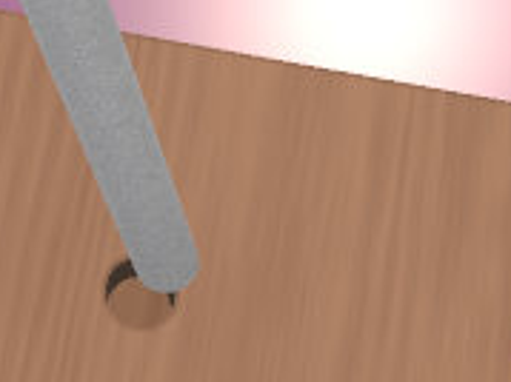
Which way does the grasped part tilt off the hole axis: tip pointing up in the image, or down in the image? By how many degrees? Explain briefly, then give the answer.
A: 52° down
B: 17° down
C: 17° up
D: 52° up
Tip at [166, 262]
50 mm back along its center line: [79, 38]
If it were straight, that would be at [180, 188]
The difference has a component of 159.8 px up in the image
At about 10.85 px/mm, that's 159.8 / 10.85 = 14.7 mm
Its top leans asin(14.7 / 50) = 17° that way, so its tip points down in the image
Answer: B
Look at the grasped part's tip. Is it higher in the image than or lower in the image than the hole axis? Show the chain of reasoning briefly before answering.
Tip at [166, 262], hole at [140, 292]
Gap along the axis ≈ 6.9 mm
Pushed straight in, it lands at [165, 270]
Its miss has a component of 21.7 px up in the image
Scale that way ≈ 8.45 px/mm
Offset = 21.7 / 8.45 = 2.6 mm
Answer: Higher
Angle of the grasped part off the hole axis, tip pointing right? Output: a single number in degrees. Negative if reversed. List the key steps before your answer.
Tip at [166, 262]
50 mm back along its center line: [79, 38]
If it were straight, that would be at [180, 188]
The difference has a component of 92.7 px left
At about 11.15 px/mm, that's 92.7 / 11.15 = 8.3 mm
Its top leans asin(8.3 / 50) = 10° that way, so its tip points right
Answer: 10
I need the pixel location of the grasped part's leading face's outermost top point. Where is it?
[166, 233]
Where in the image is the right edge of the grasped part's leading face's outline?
[199, 259]
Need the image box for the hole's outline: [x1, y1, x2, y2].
[105, 257, 175, 327]
